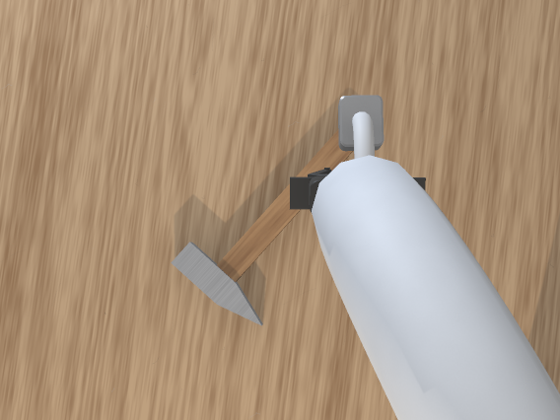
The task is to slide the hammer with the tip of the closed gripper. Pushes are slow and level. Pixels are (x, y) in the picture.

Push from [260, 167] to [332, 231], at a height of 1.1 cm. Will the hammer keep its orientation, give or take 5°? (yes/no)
no
